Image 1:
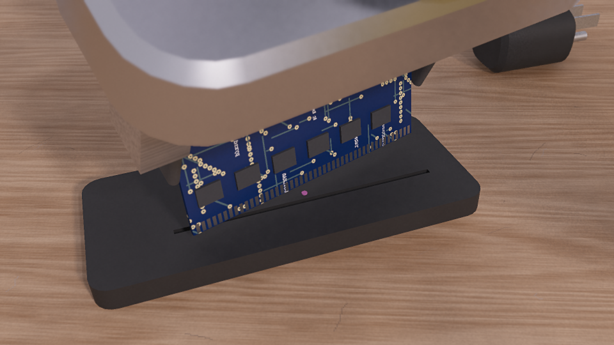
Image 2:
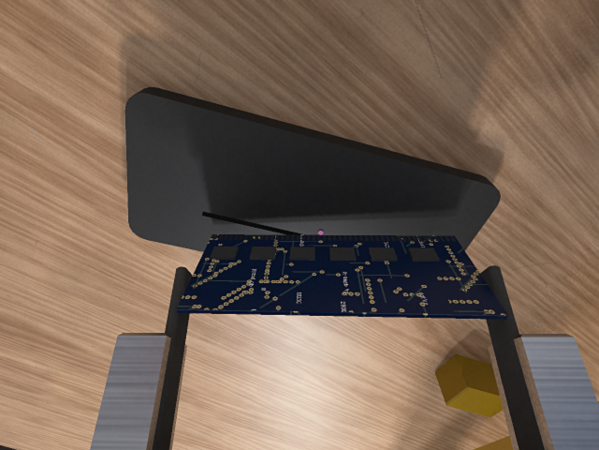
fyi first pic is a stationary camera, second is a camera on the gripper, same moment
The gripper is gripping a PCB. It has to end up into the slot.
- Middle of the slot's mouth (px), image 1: x=308, y=199
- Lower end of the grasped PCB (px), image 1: x=311, y=178
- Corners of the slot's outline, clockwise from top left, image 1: x=178, y=228, x=422, y=170, x=425, y=173, x=179, y=232
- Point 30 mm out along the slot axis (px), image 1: x=304, y=126
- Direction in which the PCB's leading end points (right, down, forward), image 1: [0.09, 0.83, 0.56]
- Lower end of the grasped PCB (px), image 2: x=330, y=236
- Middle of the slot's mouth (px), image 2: x=317, y=239
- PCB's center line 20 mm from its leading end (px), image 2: x=333, y=268
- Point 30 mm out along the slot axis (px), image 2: x=321, y=293
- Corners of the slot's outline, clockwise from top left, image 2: x=207, y=212, x=420, y=260, x=418, y=264, x=206, y=216
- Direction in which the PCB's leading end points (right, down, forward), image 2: [0.05, -0.52, 0.85]
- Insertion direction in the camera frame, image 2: [0.02, -0.58, 0.82]
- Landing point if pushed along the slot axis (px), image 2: x=330, y=230
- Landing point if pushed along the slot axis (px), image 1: x=311, y=188

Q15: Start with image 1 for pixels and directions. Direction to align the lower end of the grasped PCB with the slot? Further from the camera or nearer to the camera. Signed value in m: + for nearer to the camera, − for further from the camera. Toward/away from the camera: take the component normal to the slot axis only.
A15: +0.0065

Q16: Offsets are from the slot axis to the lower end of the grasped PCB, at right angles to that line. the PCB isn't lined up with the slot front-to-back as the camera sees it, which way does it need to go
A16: forward, toward the camera

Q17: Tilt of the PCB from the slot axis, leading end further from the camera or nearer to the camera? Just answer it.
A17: Nearer

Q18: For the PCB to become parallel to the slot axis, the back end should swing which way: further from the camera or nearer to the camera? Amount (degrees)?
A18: 2° nearer

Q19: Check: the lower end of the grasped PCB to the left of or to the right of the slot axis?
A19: Right

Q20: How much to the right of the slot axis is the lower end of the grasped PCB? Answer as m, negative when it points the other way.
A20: +0.0015

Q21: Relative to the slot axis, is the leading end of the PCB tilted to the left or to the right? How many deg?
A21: 3° right

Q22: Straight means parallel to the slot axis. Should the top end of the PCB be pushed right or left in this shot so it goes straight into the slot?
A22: Right.

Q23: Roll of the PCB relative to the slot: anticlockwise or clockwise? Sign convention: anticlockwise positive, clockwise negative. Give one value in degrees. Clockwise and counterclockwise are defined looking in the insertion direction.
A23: +16

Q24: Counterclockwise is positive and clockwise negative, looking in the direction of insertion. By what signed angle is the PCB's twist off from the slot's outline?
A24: +16°
